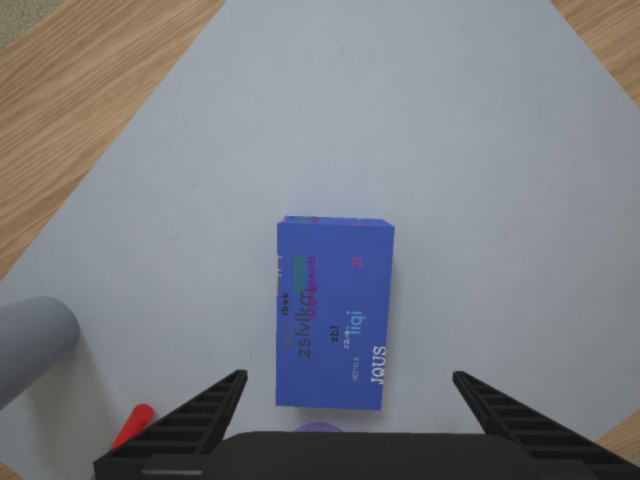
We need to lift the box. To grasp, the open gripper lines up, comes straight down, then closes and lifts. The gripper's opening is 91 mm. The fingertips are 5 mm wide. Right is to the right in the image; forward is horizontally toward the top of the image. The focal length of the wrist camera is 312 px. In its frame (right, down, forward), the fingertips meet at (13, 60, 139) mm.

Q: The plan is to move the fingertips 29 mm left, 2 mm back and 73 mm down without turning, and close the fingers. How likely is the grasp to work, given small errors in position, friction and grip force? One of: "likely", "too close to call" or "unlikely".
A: unlikely
